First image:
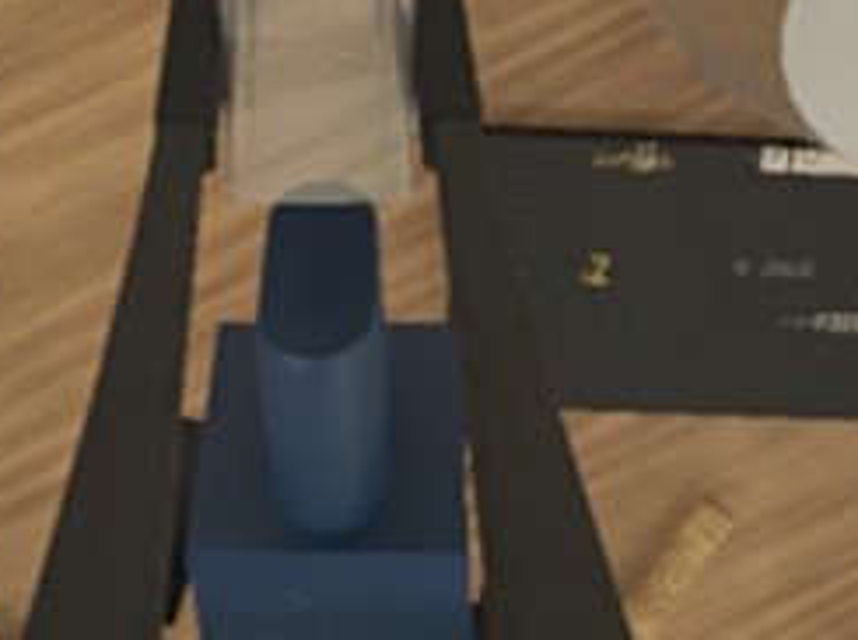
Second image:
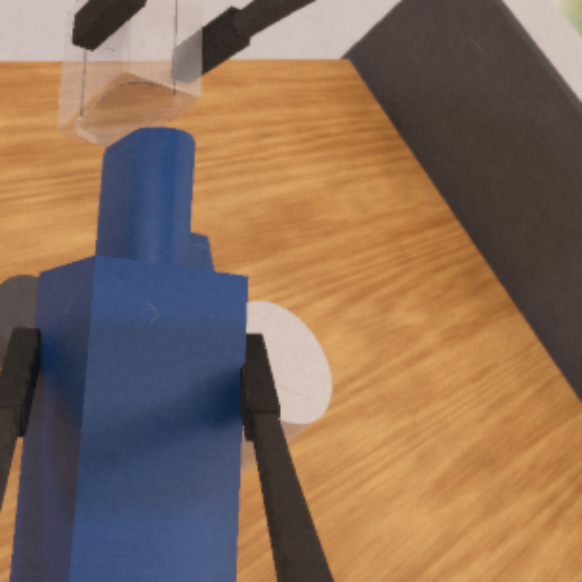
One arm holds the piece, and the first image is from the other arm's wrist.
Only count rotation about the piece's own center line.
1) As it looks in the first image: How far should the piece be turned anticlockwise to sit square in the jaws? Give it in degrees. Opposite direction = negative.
-25

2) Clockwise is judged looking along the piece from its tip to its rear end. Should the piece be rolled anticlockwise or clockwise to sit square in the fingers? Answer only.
Clockwise

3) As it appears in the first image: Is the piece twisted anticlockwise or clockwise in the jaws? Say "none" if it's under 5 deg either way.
Anticlockwise

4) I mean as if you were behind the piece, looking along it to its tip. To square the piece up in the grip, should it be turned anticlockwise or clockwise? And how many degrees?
25 deg anticlockwise
